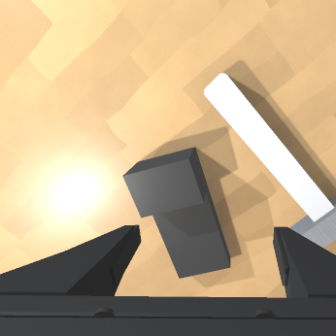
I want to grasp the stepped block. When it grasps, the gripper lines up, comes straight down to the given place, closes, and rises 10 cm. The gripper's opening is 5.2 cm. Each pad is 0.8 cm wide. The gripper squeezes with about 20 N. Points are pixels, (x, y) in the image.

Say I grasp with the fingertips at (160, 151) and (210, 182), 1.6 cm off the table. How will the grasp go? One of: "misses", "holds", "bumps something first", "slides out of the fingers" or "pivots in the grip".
slides out of the fingers
